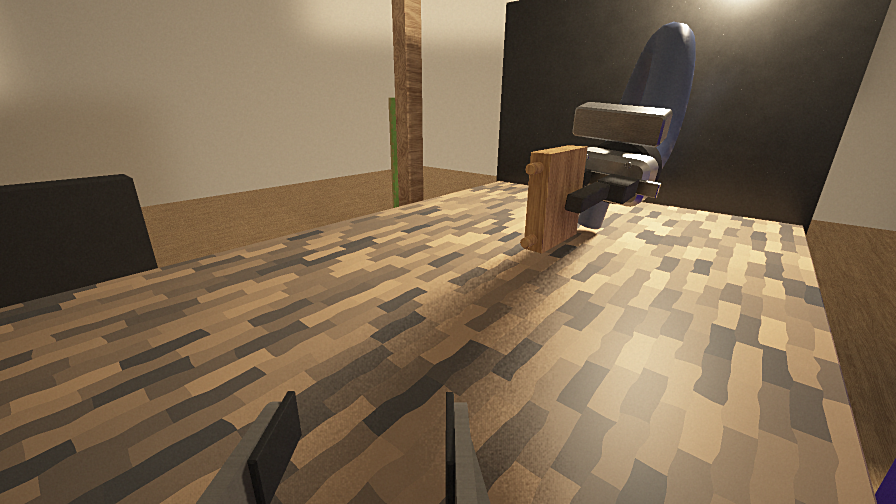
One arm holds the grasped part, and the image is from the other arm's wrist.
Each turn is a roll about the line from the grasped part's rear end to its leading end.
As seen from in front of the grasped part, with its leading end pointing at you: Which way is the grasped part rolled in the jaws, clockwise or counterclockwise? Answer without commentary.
Counterclockwise
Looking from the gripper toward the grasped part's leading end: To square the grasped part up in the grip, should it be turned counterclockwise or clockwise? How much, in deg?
5.2 degrees counterclockwise
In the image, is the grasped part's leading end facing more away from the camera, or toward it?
Toward
